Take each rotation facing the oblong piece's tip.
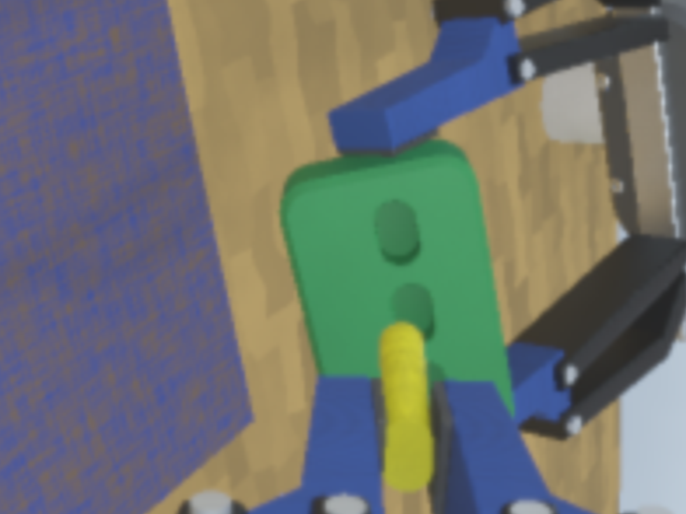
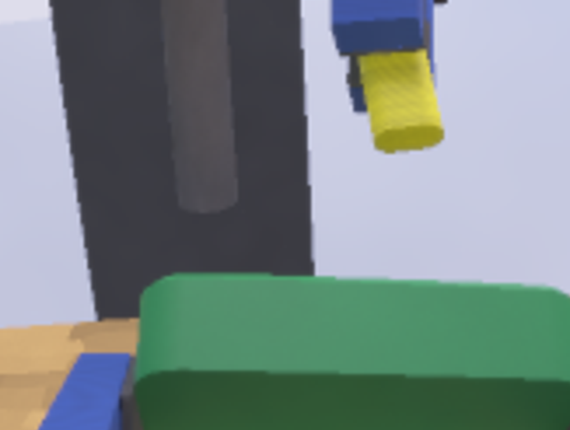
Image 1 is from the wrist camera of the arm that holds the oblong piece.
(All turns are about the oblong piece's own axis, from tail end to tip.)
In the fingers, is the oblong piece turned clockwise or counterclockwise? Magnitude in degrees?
clockwise, 5°
